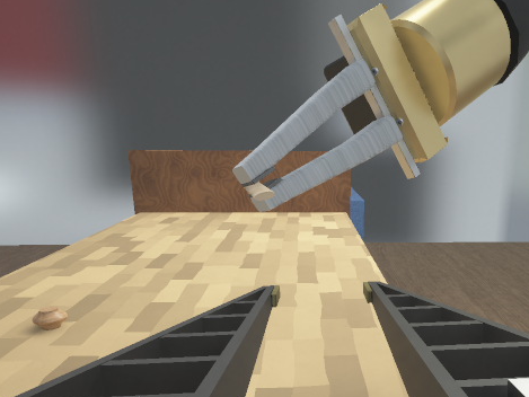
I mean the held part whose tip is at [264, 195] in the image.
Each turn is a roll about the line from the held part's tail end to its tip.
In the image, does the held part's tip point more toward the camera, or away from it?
toward
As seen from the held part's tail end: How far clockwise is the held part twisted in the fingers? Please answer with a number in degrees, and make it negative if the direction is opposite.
-19.2
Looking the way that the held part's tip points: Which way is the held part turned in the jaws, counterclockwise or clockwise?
counterclockwise
